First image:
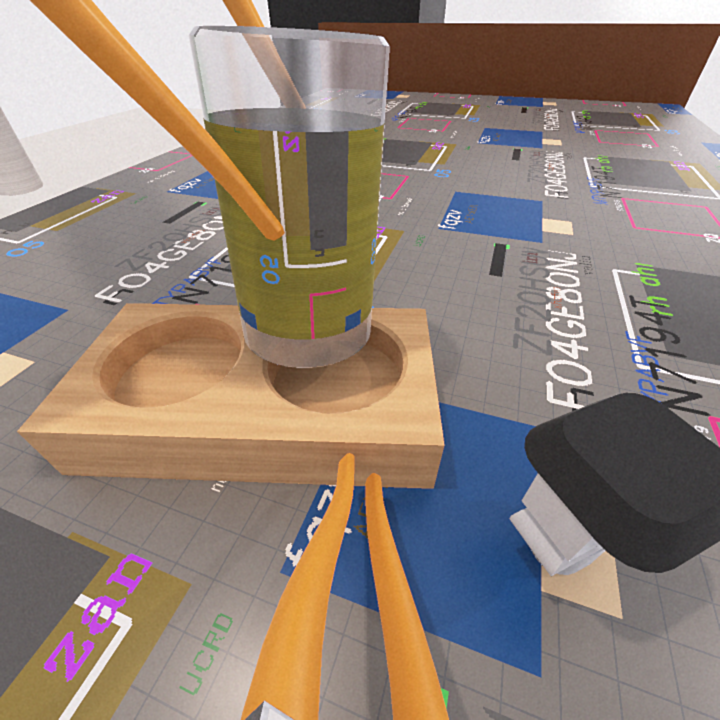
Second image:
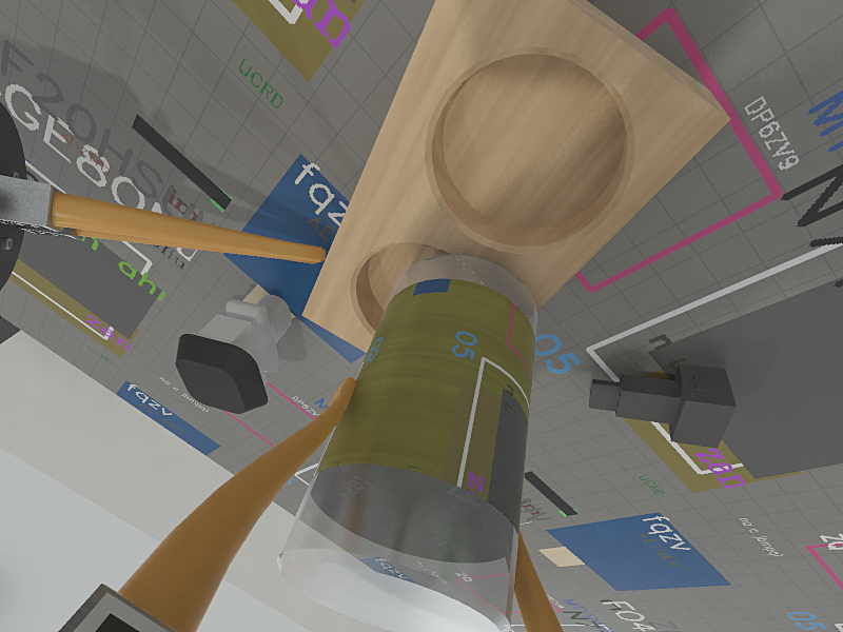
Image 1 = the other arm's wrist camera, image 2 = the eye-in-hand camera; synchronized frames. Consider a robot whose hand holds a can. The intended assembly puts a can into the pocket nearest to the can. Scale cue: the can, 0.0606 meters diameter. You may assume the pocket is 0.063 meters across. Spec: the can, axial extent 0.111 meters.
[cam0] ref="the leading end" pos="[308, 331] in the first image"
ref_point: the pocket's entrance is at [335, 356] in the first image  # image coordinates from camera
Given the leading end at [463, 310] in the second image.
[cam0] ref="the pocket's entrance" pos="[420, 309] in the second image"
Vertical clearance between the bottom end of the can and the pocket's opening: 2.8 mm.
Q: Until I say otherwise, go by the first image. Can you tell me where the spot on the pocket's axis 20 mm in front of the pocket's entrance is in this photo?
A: [333, 322]
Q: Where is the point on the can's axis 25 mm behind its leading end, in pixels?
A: [305, 284]
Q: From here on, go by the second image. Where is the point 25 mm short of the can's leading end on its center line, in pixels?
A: [452, 354]
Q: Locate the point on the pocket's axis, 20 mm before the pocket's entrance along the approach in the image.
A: [406, 338]
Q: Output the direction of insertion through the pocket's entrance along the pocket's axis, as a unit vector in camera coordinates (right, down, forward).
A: [0.28, -0.62, 0.73]
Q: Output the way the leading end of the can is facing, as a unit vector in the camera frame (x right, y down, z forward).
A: [0.23, -0.69, 0.69]
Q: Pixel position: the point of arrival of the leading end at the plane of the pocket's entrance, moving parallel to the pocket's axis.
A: [465, 306]
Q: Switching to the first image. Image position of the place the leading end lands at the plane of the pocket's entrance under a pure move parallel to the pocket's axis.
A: [308, 335]
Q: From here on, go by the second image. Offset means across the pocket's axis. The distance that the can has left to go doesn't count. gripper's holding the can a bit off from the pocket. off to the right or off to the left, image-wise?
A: to the right
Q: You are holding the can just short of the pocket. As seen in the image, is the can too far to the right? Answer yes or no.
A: Yes
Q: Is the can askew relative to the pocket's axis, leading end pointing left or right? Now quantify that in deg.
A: 4.1° left
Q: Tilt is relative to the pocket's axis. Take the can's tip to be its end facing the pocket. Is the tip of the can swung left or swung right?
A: It's swung left.
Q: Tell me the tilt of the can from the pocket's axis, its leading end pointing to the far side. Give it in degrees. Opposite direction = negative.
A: -3.4
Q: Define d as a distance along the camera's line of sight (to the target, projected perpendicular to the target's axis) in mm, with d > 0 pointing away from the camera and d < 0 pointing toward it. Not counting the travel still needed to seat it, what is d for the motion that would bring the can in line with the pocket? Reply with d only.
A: 11.5
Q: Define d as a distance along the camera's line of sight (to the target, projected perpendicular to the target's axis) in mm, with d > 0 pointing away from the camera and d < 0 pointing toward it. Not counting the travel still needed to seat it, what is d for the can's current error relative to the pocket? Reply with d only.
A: -11.5
